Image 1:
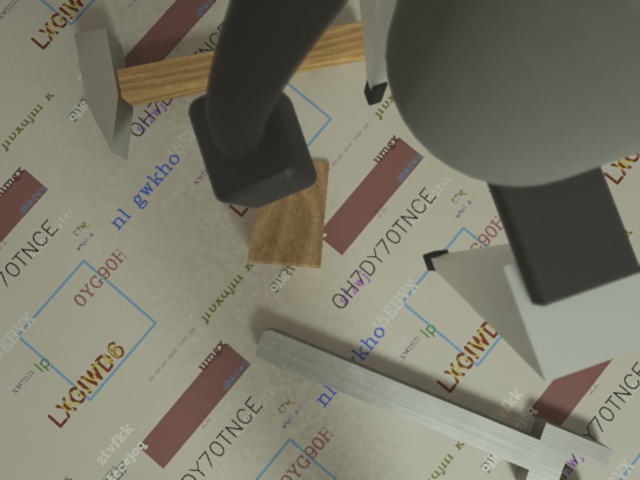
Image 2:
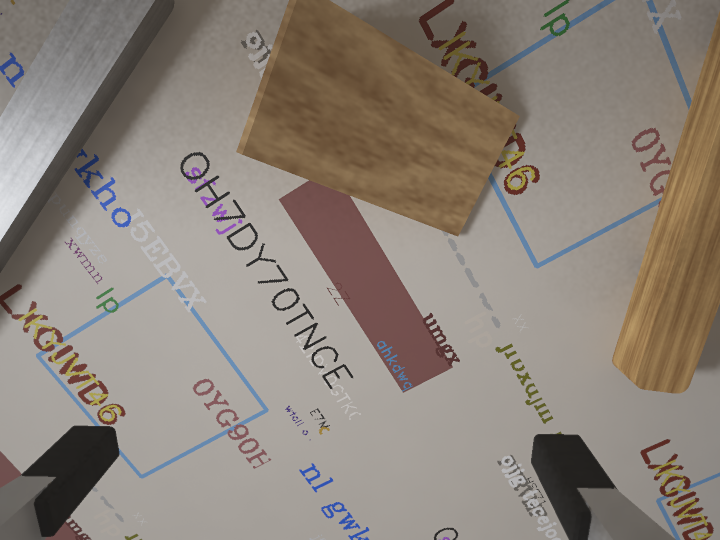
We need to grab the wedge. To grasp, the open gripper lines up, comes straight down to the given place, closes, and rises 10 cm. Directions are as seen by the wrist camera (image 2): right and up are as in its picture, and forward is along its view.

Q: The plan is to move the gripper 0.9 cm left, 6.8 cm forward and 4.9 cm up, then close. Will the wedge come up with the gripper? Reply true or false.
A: false

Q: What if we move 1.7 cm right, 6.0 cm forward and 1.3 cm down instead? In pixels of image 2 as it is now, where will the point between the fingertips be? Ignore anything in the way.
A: [387, 414]
